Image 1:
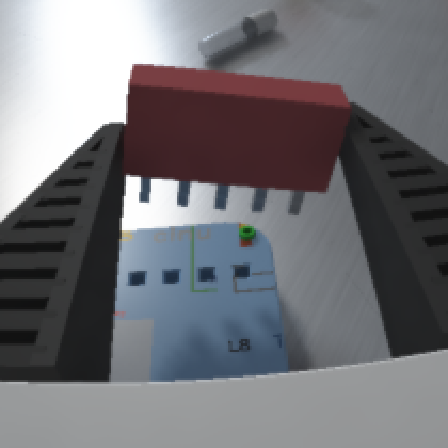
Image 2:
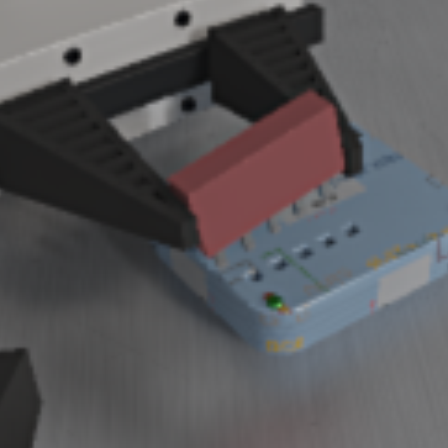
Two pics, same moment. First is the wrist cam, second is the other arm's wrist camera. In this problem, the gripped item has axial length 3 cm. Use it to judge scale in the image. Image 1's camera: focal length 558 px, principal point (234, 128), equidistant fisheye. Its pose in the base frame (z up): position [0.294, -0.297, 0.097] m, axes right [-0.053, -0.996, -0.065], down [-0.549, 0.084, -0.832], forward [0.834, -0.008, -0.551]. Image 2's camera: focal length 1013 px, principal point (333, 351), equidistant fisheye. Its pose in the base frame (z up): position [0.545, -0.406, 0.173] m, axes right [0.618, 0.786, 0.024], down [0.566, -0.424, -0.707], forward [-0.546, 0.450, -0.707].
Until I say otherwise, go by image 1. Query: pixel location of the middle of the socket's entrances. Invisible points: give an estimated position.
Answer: (171, 276)
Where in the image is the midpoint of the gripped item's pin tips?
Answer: (219, 205)
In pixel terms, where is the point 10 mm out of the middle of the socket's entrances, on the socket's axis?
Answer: (165, 245)
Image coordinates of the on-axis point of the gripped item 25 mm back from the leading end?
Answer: (237, 105)
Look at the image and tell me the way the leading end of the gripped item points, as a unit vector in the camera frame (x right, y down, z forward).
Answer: [-0.15, 0.83, 0.53]
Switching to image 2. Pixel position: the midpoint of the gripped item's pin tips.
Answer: (274, 229)
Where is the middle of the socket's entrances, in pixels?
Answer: (303, 252)
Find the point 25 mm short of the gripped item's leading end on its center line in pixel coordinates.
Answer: (255, 155)
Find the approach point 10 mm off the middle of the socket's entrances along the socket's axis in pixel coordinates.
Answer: (303, 222)
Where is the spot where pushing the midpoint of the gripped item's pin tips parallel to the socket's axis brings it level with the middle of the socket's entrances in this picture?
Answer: (275, 279)
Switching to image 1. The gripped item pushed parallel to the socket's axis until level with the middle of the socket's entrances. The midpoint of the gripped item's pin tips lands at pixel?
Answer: (225, 257)
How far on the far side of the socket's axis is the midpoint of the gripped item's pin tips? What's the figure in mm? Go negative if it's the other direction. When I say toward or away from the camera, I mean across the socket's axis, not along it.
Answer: +3
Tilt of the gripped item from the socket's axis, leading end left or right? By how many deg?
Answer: Left, 12°
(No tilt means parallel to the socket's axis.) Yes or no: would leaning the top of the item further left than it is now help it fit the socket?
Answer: yes
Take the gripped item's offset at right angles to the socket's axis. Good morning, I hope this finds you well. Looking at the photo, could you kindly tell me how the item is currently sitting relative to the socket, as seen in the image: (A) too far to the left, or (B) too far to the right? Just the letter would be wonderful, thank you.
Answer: B
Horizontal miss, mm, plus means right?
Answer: 13 mm
